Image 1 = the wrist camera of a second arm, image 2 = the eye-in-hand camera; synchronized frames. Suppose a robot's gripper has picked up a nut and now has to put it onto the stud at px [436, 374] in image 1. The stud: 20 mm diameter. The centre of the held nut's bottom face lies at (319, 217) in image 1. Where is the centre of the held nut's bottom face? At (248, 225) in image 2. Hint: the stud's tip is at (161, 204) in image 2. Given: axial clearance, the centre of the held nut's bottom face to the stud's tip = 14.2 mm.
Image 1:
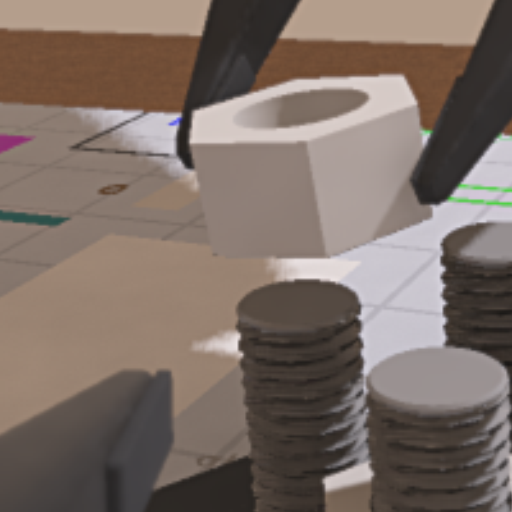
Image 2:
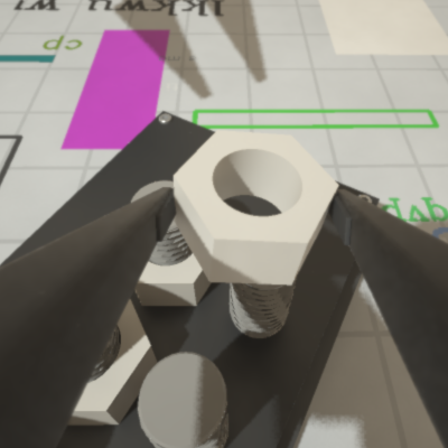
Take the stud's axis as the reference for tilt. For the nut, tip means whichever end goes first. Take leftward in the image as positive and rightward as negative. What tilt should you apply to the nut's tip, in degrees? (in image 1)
6°
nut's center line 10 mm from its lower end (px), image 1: (308, 153)
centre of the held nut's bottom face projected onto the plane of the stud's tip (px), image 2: (246, 254)
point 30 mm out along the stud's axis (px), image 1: (427, 161)
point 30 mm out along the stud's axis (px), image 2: (147, 131)
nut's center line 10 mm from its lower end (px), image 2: (253, 200)
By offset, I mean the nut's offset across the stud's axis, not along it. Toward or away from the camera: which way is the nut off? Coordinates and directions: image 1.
Away from the camera
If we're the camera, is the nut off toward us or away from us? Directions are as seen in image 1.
away from us
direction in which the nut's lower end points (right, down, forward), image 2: [-0.11, 0.70, 0.71]
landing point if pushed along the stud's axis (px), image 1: (326, 305)
